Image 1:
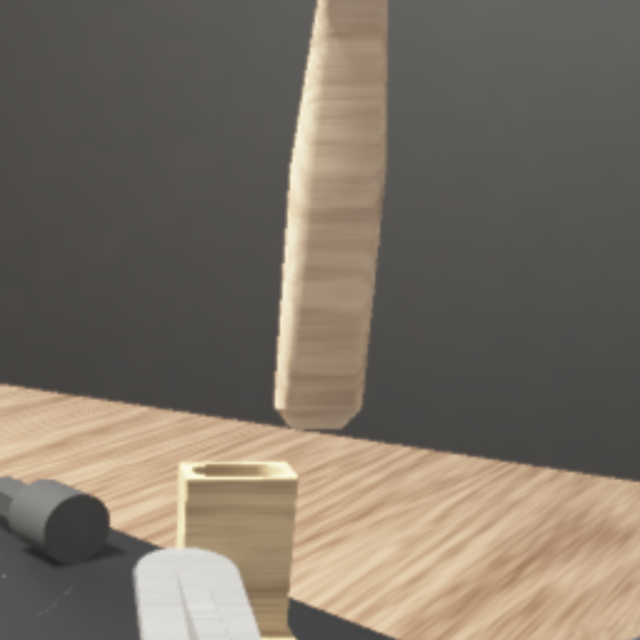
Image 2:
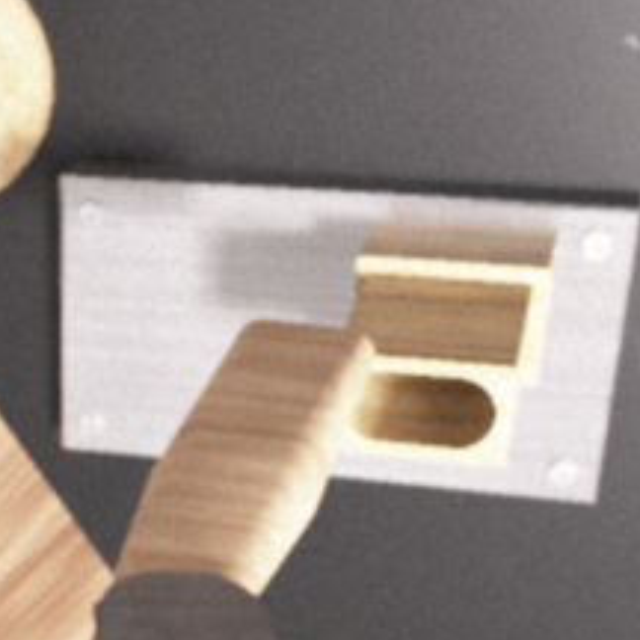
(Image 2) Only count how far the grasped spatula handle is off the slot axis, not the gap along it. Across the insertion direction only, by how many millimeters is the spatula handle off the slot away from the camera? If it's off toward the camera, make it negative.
-8.2 mm
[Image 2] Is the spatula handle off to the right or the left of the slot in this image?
The left
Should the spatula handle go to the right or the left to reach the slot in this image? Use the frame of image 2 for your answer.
The right
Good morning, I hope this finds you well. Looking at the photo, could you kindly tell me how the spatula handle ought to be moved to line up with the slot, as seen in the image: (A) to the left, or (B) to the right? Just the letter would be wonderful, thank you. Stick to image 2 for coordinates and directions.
B
